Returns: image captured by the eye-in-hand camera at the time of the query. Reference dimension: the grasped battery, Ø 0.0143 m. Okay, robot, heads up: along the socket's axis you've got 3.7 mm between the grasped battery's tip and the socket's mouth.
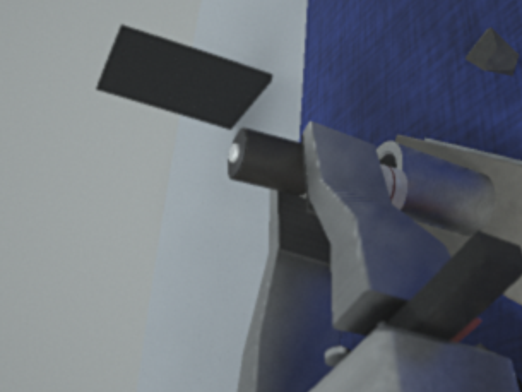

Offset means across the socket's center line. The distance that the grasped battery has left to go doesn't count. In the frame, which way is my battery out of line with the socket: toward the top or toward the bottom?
bottom
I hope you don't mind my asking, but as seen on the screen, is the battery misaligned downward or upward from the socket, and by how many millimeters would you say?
Downward, 4.3 mm
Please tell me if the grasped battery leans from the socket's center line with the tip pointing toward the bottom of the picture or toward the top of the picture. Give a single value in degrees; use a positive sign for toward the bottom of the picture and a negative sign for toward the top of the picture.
-2
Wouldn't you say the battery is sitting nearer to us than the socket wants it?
Yes
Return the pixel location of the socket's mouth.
x=381, y=175
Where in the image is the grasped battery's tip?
x=394, y=193
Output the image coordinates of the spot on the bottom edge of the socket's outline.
x=375, y=197
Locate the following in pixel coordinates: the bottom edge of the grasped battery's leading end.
x=387, y=216
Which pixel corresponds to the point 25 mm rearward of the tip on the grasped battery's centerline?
x=320, y=174
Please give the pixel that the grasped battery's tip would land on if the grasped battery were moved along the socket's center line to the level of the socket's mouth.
x=404, y=196
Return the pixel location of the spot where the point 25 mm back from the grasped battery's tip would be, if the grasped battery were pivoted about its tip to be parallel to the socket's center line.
x=320, y=171
